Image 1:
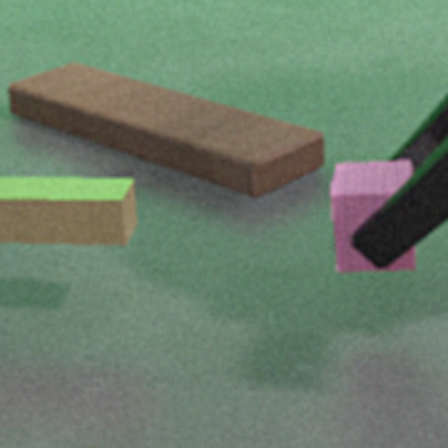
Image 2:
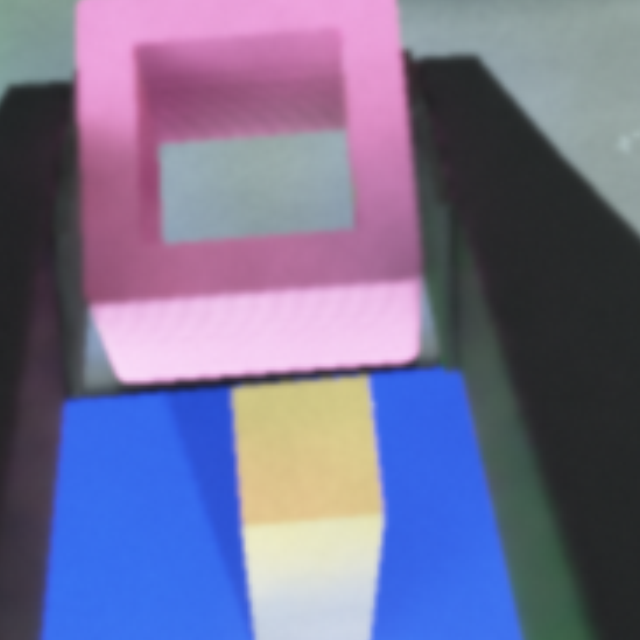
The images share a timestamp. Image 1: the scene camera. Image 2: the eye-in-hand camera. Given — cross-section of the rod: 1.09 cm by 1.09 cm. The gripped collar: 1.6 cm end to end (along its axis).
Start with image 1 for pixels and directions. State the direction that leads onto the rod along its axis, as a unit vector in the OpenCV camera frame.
[-0.98, 0.00, 0.21]
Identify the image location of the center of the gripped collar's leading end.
[336, 217]
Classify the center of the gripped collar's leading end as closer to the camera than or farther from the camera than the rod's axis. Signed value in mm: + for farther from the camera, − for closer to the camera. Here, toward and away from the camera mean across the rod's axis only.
3
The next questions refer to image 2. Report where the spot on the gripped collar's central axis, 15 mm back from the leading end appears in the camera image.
[244, 141]
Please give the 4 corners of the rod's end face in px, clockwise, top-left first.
[231, 388], [368, 375], [383, 514], [242, 527]
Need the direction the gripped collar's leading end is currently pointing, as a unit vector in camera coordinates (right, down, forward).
[0.05, 0.46, 0.88]
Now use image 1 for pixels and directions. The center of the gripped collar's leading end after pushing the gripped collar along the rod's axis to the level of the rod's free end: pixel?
[132, 213]
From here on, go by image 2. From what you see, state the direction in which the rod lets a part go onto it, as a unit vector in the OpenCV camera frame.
[0.02, 0.51, 0.86]
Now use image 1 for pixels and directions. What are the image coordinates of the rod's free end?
[129, 212]
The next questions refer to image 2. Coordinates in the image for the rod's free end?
[306, 450]
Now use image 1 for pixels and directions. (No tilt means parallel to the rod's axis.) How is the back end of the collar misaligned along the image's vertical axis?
Tilted up
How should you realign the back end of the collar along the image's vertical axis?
Tilt it down
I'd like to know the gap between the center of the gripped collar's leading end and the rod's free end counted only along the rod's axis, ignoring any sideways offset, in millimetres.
45 mm
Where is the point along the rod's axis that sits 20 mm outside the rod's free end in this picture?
[219, 213]
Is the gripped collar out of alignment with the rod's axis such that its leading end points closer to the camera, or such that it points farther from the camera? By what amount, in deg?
Closer, 1°
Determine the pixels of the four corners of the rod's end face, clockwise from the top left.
[133, 179], [137, 224], [125, 245], [121, 199]
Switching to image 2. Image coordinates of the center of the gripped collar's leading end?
[258, 227]
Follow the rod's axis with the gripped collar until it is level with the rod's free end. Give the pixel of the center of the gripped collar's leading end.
[270, 433]
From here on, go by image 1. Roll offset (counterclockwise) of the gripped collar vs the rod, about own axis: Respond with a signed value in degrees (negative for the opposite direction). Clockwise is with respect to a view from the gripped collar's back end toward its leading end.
-1
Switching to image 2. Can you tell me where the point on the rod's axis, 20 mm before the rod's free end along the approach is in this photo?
[305, 371]
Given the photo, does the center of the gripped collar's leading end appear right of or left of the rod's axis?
Left
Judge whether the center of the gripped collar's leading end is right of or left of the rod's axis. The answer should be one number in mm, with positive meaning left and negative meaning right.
3
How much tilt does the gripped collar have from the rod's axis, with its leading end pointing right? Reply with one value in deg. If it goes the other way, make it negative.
2
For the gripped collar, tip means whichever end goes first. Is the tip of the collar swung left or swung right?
It's swung right.
